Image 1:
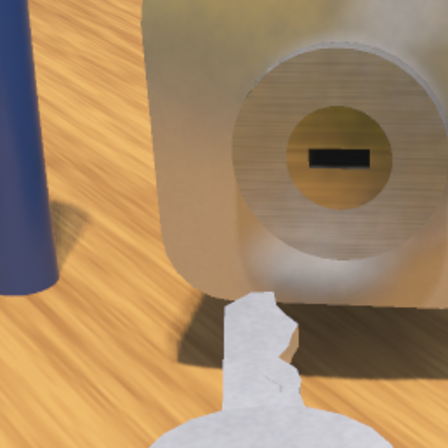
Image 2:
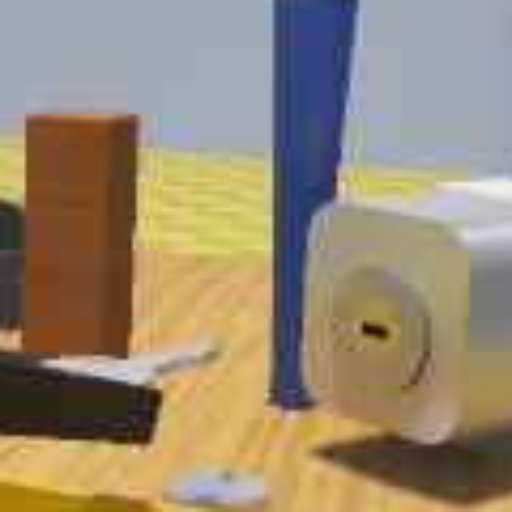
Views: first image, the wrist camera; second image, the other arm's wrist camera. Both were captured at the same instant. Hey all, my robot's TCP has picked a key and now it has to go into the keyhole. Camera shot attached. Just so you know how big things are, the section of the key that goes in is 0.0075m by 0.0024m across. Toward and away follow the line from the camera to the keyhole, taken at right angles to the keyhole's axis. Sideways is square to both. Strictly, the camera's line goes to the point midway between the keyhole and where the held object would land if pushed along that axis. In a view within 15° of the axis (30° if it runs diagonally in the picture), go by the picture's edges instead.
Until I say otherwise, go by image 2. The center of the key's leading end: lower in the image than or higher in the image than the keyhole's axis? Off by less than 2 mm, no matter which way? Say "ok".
ok
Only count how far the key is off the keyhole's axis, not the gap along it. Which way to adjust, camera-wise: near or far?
Near.
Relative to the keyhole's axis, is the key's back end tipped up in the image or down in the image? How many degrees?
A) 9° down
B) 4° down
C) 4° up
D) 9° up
B
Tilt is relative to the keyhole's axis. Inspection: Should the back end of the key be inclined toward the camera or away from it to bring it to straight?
The back end should be inclined 11° away from the camera.
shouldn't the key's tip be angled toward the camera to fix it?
yes
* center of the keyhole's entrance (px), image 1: (339,158)
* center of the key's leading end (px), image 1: (262,302)
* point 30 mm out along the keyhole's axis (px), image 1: (299,256)
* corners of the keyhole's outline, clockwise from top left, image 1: (308,148), (369,149), (369,169), (308,168)
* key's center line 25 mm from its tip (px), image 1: (267,432)
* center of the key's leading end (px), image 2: (214,351)
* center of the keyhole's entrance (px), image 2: (375,331)
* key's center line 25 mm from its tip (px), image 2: (126,372)
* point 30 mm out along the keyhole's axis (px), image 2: (266,346)
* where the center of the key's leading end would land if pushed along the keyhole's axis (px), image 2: (369,329)
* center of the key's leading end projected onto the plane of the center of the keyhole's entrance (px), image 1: (324,158)
